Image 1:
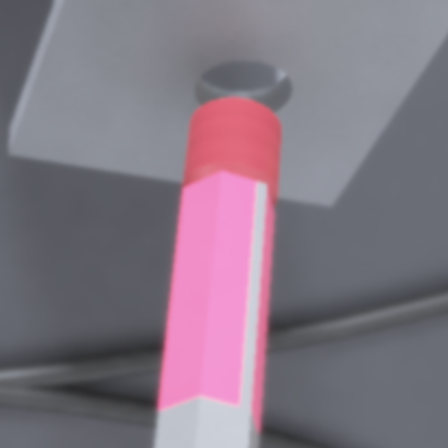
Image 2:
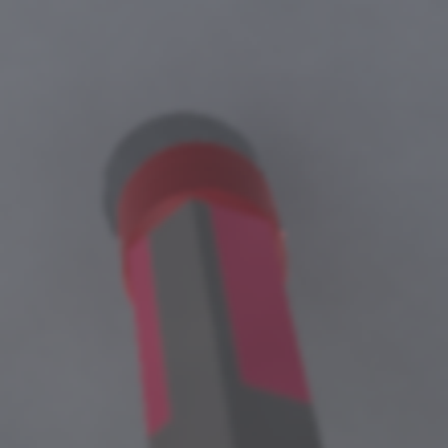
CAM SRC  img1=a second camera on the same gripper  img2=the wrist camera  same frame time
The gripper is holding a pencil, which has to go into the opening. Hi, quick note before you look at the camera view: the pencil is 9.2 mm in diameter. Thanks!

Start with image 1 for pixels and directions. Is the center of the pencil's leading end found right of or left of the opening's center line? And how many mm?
left, 0.8 mm
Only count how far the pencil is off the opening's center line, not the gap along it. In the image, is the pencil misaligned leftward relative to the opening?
Yes
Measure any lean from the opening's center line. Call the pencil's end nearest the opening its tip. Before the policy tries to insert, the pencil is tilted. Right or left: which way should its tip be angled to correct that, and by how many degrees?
Left, 5 degrees
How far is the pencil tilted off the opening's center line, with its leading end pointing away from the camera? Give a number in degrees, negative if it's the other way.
5
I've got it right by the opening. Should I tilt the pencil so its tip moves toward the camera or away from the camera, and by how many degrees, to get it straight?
Tip toward the camera, 5°
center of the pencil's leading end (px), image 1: (236, 121)
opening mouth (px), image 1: (243, 90)
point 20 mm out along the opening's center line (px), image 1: (247, 262)
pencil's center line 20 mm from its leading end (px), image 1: (221, 286)
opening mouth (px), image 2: (184, 193)
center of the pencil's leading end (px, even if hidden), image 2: (195, 210)
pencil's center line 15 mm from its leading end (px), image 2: (212, 308)
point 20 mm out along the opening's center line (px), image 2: (172, 290)
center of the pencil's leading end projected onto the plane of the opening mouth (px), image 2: (197, 193)
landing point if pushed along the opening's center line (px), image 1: (235, 90)
